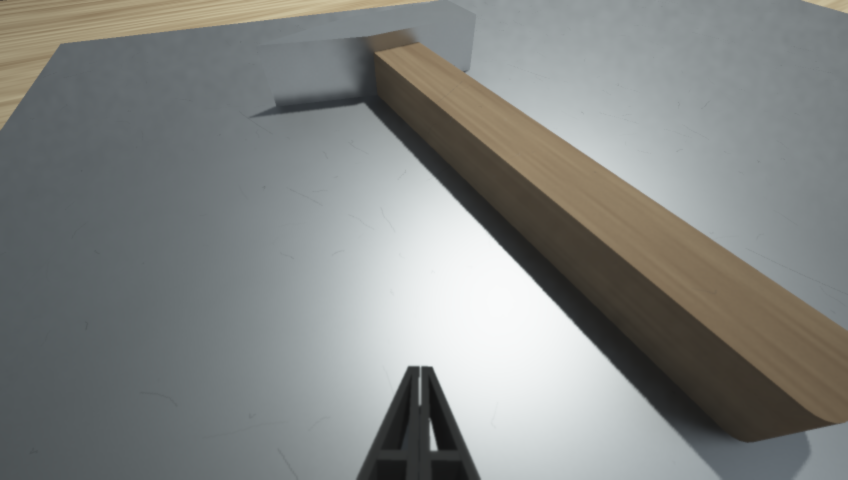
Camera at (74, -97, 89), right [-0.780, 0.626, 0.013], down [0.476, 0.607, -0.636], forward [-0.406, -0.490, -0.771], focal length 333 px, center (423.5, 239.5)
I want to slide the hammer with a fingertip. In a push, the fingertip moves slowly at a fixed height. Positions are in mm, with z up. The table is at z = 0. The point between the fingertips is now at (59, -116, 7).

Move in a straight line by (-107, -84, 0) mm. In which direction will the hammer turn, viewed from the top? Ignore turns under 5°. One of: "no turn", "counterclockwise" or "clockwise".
counterclockwise
